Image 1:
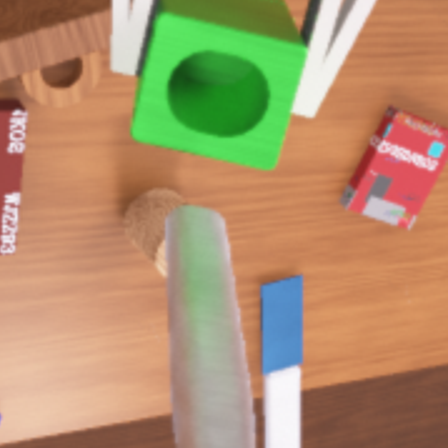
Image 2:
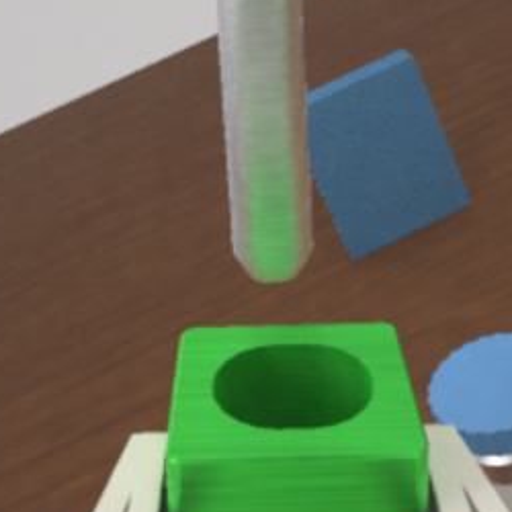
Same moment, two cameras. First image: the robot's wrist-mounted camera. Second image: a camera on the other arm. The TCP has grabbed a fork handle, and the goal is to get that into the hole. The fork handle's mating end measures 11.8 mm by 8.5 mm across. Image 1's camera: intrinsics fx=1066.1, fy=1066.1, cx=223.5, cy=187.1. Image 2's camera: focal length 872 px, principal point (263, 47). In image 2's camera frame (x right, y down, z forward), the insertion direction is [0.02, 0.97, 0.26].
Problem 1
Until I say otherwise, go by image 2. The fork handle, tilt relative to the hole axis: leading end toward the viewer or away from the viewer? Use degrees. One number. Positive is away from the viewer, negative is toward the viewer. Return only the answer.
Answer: -1
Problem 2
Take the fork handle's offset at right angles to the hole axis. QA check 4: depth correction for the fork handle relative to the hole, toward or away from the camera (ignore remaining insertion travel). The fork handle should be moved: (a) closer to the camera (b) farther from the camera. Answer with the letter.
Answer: a
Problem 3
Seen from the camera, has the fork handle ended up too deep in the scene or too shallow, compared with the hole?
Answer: Too deep
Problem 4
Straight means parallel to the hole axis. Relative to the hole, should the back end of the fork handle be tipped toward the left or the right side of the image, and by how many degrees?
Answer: Toward the right side, 2 degrees
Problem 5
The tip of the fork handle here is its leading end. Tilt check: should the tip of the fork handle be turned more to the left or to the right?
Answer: left
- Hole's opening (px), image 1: (218, 94)
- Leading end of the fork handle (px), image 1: (194, 218)
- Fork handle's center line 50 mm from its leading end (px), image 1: (207, 356)
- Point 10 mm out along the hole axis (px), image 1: (220, 111)
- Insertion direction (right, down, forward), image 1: [-0.04, -0.37, 0.93]
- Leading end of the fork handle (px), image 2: (274, 273)
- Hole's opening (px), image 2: (292, 383)
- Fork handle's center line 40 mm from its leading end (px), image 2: (259, 11)
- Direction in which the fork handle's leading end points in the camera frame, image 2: [0.06, 0.97, 0.24]
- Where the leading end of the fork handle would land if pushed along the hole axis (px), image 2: (274, 276)
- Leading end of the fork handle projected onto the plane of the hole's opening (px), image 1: (194, 216)
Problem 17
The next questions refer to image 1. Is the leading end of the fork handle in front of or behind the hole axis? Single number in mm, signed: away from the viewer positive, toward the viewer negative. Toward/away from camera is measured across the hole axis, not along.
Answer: 24.6
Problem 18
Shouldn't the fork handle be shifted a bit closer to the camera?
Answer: Yes
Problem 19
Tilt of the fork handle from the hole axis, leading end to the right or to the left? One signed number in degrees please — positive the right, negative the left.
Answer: -1
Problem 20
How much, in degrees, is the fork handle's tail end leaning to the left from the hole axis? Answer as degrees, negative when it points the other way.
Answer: -1
